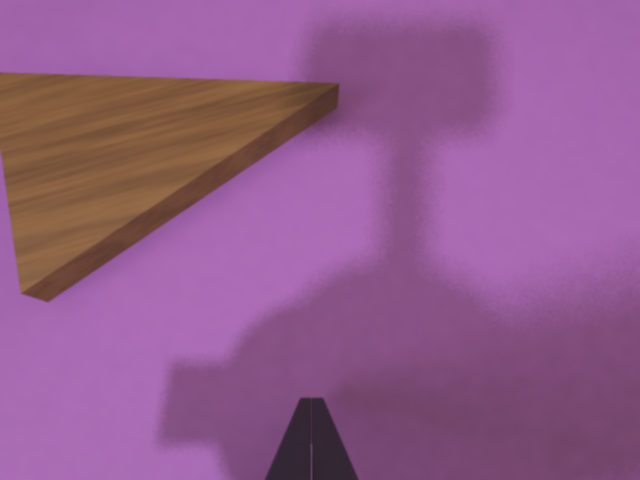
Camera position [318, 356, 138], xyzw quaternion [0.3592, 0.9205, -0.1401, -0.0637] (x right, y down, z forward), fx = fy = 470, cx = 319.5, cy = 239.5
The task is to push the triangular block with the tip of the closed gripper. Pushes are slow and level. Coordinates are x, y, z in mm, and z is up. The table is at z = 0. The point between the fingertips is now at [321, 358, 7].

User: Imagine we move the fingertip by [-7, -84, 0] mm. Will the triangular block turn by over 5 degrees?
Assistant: No.
